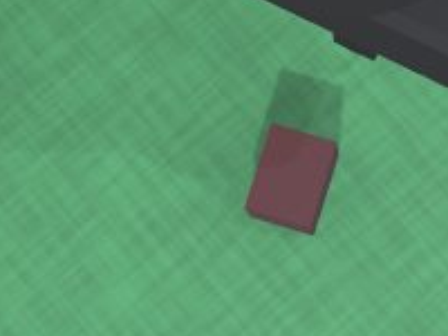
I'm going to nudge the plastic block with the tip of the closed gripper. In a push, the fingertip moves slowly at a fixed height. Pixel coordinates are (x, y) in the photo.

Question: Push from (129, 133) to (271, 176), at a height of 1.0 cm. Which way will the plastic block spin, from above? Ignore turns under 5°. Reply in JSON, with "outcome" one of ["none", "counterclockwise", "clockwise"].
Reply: {"outcome": "none"}

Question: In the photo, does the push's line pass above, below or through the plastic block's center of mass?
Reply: Through it

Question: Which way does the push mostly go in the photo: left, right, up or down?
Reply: right
